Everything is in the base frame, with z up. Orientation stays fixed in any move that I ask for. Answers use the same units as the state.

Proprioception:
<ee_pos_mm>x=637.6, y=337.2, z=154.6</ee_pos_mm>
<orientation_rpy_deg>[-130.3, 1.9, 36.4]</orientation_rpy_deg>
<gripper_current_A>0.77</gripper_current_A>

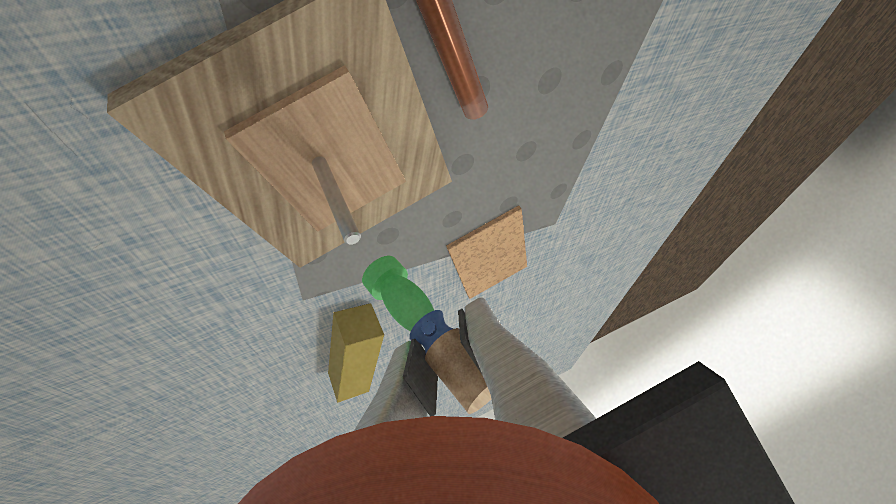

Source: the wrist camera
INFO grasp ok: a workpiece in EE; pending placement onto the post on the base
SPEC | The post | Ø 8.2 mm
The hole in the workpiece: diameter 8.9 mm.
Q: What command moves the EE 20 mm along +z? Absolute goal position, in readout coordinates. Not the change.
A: x=637.6, y=337.2, z=174.6
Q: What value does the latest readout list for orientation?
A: [-130.3, 1.9, 36.4]
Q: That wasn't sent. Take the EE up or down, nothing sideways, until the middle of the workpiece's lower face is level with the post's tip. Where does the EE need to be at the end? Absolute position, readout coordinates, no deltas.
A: x=637.6, y=337.2, z=130.1
